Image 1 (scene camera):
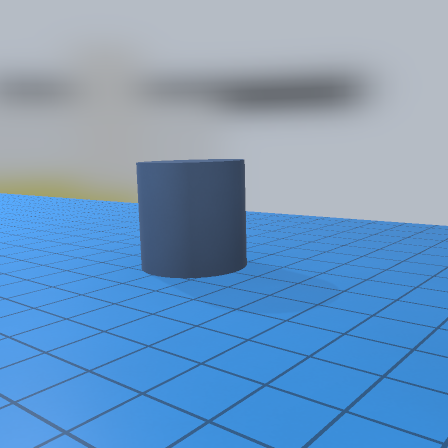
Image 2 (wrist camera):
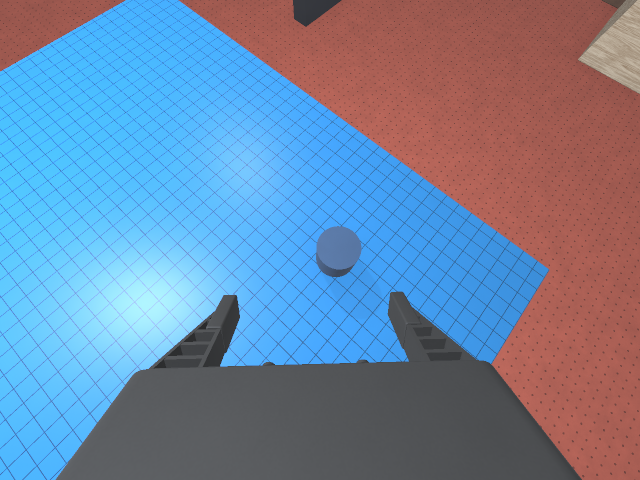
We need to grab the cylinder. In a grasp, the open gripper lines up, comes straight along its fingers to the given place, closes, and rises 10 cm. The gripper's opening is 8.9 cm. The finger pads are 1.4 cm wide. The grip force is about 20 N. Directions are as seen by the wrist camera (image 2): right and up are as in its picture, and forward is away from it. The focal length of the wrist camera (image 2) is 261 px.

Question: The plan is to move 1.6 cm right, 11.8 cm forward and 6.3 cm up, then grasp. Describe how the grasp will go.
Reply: A finger catches its edge, and pushes it aside.

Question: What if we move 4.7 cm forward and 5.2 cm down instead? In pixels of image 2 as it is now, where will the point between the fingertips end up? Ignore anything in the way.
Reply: (315, 356)

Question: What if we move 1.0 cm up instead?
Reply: (314, 287)
